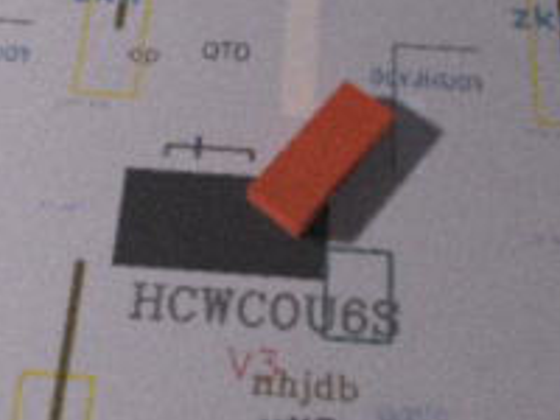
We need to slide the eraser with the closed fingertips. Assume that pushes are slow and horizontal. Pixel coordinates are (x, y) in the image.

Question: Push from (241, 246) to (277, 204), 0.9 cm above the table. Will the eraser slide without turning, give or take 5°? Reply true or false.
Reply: true
